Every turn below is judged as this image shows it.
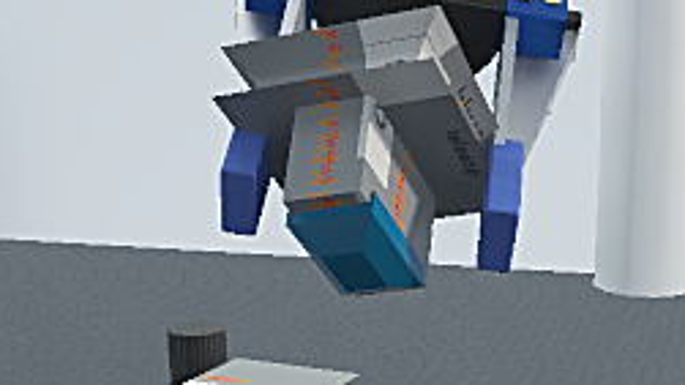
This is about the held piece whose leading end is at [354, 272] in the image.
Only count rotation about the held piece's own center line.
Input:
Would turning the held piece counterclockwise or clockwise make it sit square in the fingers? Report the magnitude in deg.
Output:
25 degrees clockwise
